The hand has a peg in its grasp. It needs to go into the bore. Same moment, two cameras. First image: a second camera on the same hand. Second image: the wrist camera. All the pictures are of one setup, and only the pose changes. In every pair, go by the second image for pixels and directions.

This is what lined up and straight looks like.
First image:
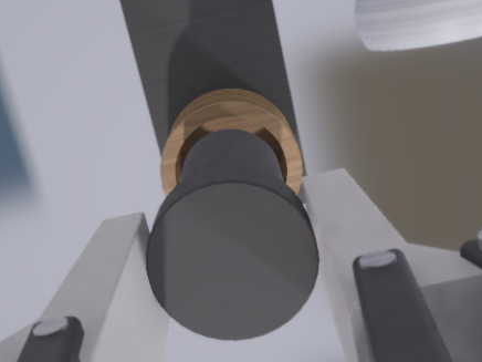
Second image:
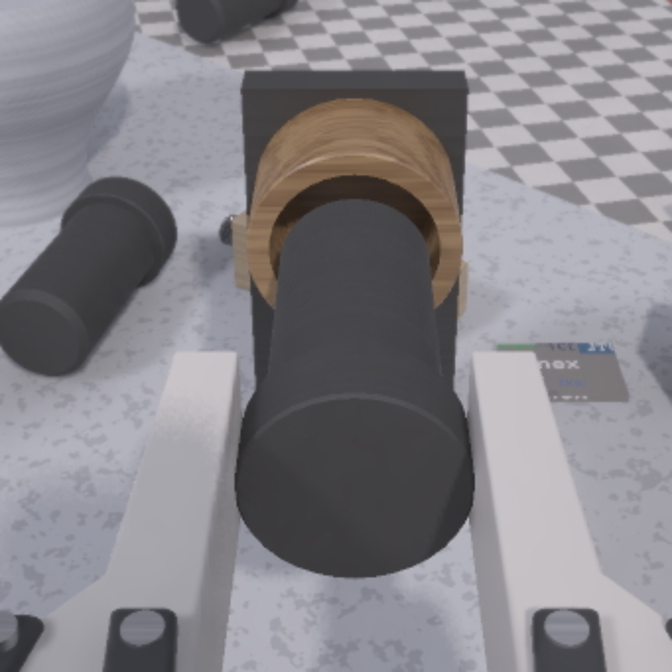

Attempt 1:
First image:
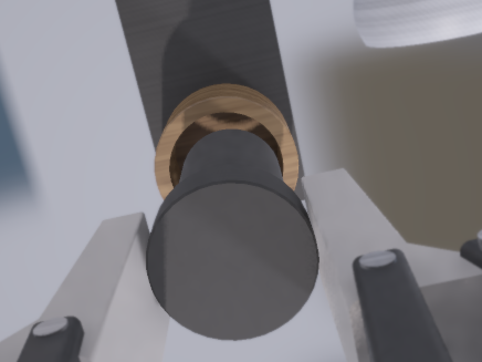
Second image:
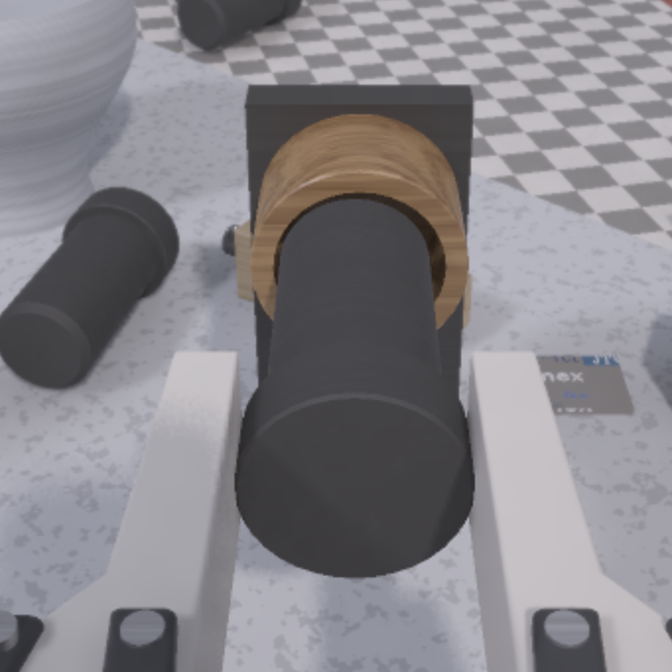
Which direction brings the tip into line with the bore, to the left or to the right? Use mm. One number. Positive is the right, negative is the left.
1
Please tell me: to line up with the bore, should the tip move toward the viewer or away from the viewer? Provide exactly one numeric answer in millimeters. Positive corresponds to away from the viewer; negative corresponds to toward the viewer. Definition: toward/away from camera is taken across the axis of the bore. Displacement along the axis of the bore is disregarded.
2
